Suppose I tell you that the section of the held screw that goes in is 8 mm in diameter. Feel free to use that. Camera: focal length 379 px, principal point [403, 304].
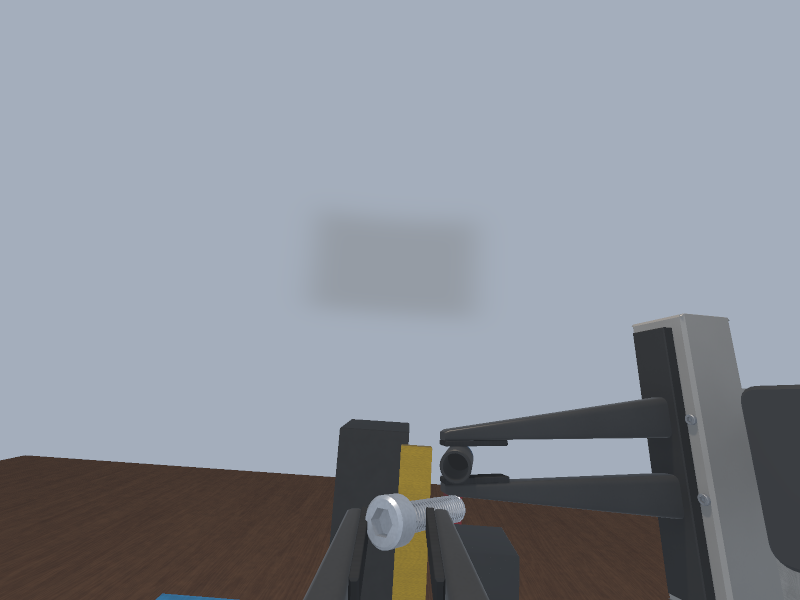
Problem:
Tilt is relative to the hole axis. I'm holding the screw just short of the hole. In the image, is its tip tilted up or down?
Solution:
Down
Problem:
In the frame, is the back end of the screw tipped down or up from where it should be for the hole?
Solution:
up
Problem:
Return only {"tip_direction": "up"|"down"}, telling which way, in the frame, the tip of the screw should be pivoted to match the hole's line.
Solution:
{"tip_direction": "up"}
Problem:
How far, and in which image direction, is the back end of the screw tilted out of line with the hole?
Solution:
25° to the left
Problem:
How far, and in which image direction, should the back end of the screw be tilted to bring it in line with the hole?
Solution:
25° to the right
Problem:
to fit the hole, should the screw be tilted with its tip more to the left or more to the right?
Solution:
left
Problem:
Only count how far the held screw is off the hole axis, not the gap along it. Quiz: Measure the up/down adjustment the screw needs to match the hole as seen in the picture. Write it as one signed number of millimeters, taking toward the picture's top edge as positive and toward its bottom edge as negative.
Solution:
+10 mm
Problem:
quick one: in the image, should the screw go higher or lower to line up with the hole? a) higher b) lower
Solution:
a
